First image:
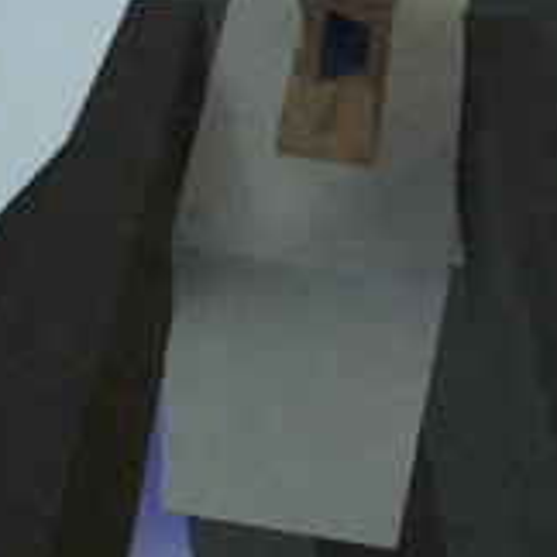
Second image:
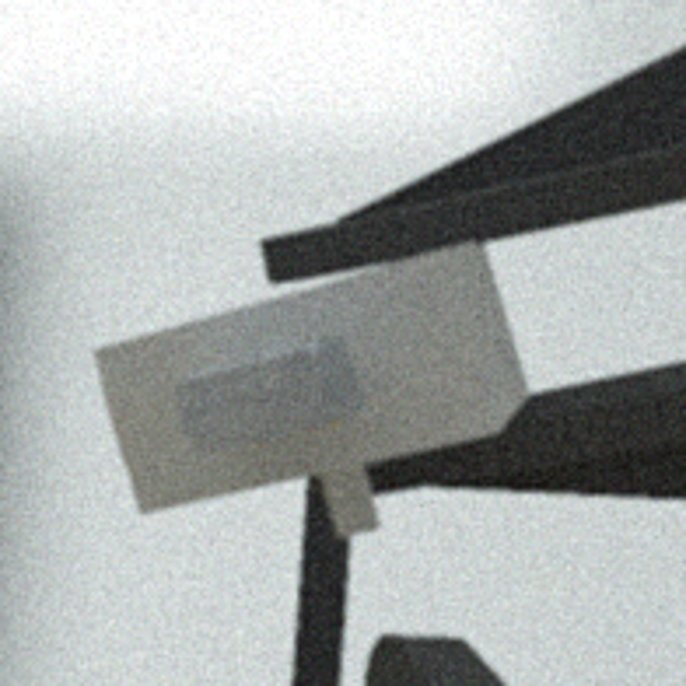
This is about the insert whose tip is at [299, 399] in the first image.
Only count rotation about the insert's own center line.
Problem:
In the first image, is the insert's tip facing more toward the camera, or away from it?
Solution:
Away

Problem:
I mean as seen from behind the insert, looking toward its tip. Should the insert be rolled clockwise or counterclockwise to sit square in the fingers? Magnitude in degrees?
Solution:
Counterclockwise, 5°
